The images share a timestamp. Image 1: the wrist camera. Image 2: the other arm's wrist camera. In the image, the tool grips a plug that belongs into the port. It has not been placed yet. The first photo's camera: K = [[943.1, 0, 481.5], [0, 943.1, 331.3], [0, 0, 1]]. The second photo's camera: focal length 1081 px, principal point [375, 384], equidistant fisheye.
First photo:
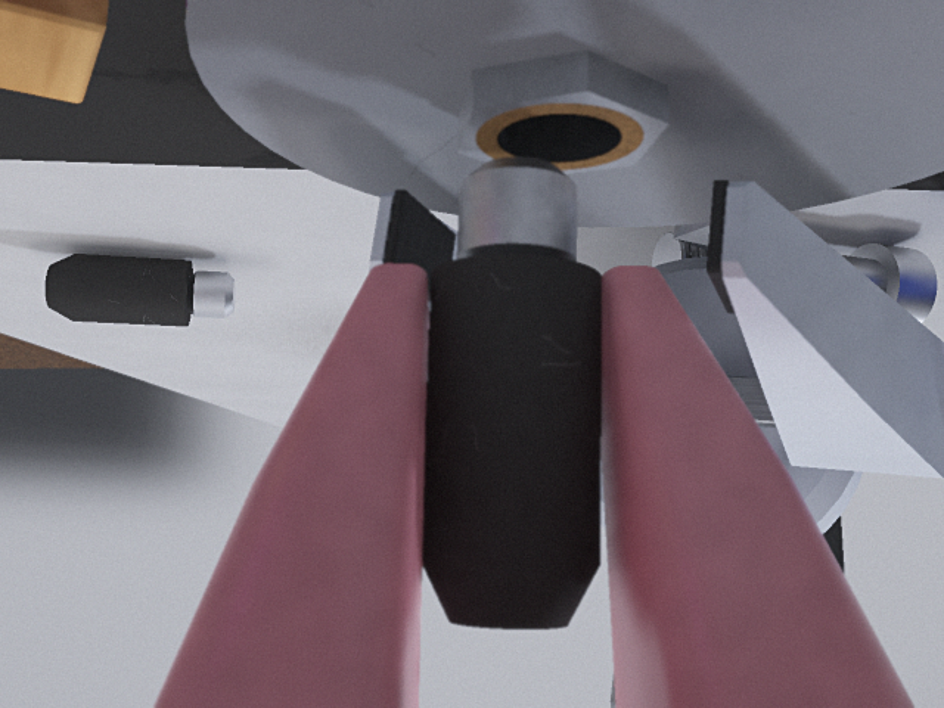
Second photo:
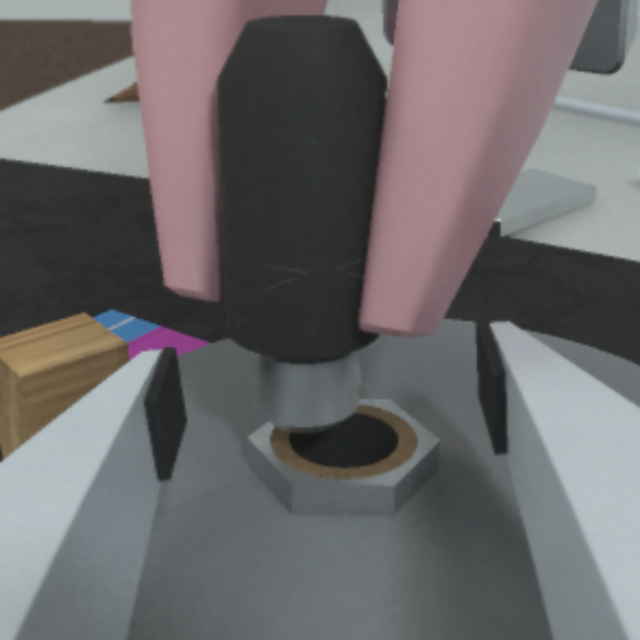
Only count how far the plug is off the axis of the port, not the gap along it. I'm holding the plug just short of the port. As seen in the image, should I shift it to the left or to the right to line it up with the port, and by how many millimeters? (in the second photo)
To the right, 5.4 mm

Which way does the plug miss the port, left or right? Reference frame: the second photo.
left

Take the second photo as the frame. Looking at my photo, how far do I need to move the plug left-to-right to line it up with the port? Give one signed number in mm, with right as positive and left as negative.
+5.4 mm
